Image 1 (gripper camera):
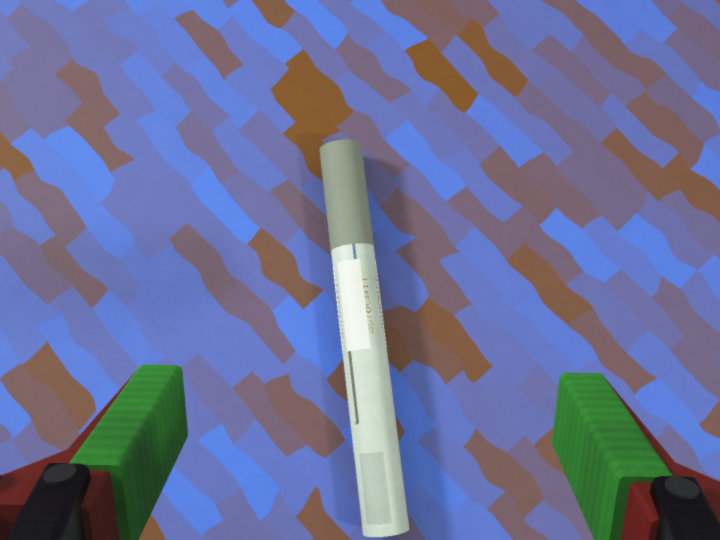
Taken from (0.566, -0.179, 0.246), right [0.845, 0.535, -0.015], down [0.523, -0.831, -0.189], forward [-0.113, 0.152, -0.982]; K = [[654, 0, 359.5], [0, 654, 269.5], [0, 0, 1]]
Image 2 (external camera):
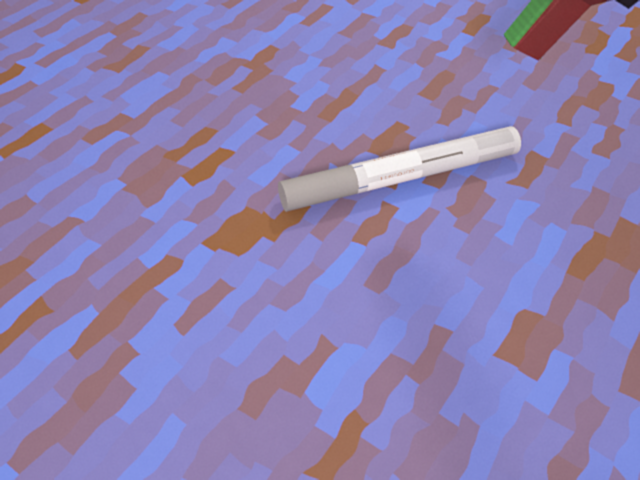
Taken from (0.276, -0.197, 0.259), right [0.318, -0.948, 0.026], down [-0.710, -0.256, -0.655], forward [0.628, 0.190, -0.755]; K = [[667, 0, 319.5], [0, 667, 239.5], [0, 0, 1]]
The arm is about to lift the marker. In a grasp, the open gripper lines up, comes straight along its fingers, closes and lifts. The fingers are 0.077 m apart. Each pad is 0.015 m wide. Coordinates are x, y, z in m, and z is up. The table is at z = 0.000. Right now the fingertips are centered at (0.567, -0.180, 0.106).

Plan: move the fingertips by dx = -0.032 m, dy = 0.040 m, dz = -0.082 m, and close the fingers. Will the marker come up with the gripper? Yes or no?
No

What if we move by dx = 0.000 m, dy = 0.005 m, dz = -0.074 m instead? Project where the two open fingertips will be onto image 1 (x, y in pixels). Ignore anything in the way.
(258, 386) and (498, 391)

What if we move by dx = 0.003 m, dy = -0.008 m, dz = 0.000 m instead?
(177, 444) and (550, 452)

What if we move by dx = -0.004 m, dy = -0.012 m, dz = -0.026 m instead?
(173, 433) and (487, 439)

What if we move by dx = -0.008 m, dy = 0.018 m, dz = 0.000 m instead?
(203, 311) and (562, 317)

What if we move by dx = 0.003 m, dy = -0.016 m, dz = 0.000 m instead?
(151, 475) and (527, 483)

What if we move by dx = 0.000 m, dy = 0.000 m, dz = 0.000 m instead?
(186, 402) and (554, 409)
